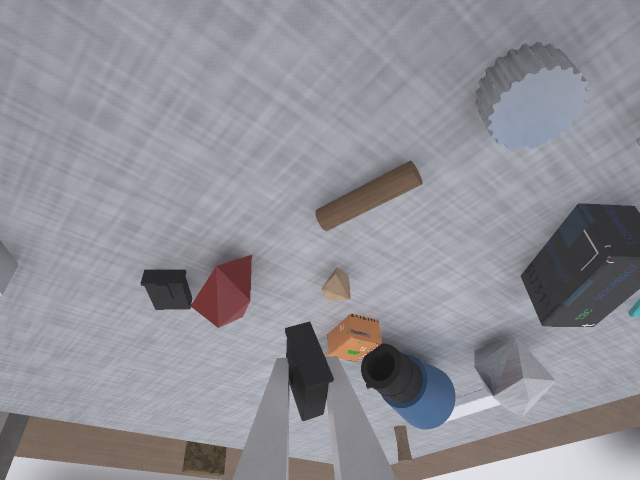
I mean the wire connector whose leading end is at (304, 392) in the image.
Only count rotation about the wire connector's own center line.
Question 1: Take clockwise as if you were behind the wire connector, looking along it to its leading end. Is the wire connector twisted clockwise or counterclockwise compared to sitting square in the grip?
Counterclockwise
